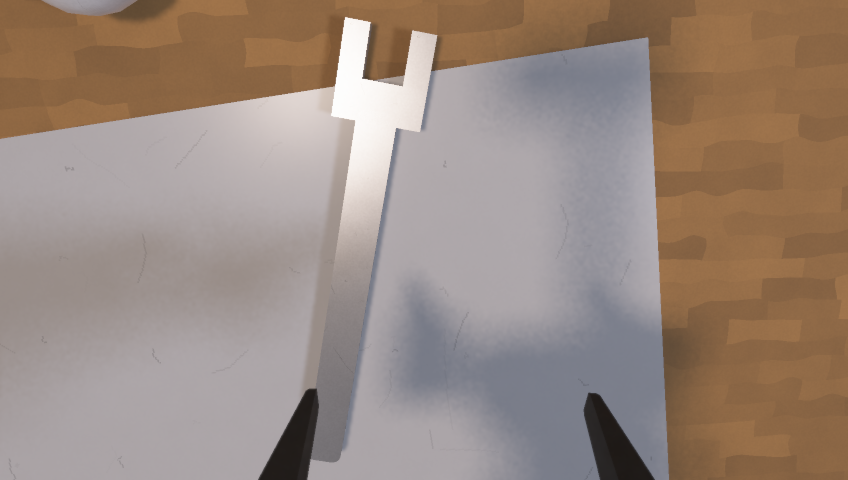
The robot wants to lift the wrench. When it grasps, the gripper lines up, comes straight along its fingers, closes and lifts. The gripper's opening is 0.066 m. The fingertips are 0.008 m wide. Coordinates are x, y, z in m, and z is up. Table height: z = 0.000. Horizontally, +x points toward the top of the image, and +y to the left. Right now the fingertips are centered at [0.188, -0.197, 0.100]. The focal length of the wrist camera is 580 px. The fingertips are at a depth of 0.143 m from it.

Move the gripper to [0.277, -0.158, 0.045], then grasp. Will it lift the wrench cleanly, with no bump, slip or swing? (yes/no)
no
